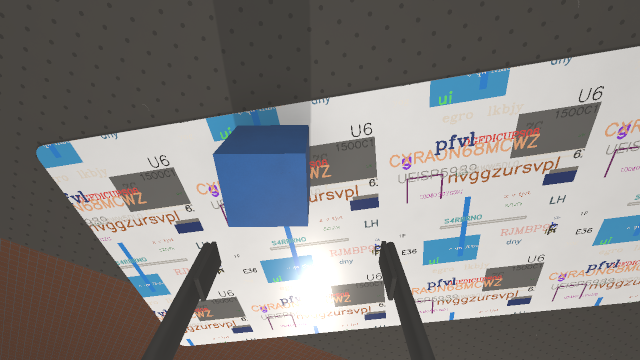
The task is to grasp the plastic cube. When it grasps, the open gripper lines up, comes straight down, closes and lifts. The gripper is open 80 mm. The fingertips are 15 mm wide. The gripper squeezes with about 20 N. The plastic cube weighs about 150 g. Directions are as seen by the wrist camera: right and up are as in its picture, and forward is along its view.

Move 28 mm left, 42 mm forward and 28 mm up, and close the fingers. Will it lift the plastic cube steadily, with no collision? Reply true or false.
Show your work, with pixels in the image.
Open fingertips: [202, 191] and [323, 191]
Their height above the table: 50 mm
Way in: clear.
The fingers overlap it by 5 mm from their tips.
Width at the pads: 54 mm
Once gripped, the pads press on it head-on.
Weight: about 150 g
Center of mass: [270, 173], 2 mm horizontally from the middle of where it's gripped
The pads can hold that.
Answer: true
